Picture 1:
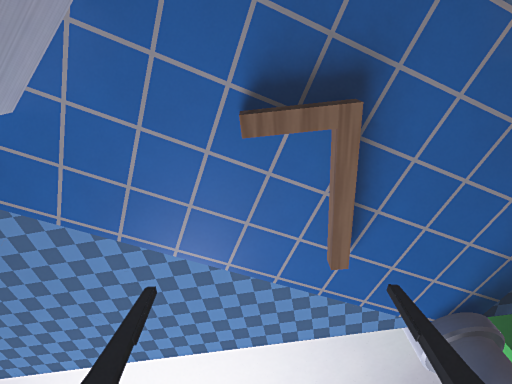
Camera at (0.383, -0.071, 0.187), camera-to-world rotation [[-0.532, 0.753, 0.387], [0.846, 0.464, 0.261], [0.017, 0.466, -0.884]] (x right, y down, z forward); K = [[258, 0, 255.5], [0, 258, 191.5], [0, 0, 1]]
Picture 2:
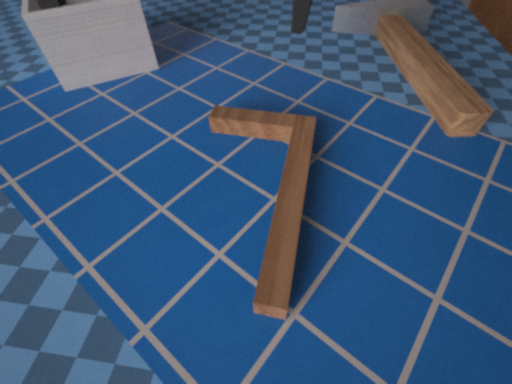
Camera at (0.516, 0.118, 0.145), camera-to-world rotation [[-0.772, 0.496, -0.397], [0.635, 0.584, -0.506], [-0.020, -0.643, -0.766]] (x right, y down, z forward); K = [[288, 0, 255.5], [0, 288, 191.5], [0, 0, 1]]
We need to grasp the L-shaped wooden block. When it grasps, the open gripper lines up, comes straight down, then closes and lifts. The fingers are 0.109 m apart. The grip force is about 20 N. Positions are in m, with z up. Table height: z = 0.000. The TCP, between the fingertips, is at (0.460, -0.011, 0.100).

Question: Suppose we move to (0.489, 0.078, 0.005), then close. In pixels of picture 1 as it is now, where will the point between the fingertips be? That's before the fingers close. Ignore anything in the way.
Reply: (327, 260)

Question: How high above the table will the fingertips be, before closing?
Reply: 0.005 m

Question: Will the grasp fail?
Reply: No.

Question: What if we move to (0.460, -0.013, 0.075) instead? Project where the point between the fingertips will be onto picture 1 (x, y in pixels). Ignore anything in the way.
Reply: (266, 251)

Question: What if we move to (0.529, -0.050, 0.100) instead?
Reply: (141, 339)

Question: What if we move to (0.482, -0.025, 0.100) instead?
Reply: (225, 305)

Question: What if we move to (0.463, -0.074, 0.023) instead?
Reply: (184, 166)

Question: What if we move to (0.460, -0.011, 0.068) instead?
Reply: (268, 244)

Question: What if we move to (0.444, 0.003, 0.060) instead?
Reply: (301, 227)

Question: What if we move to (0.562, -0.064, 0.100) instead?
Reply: (96, 362)

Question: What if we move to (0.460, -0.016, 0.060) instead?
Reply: (261, 232)
